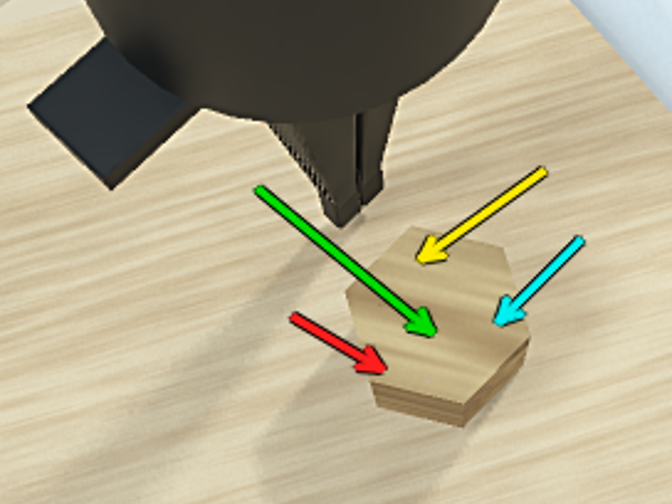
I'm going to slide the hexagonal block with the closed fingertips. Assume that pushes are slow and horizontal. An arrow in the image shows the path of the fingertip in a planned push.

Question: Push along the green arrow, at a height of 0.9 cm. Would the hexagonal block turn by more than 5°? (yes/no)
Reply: no

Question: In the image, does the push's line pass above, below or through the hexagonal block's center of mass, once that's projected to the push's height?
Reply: Through it

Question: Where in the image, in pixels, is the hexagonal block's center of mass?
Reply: [437, 330]

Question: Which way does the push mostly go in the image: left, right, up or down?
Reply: right
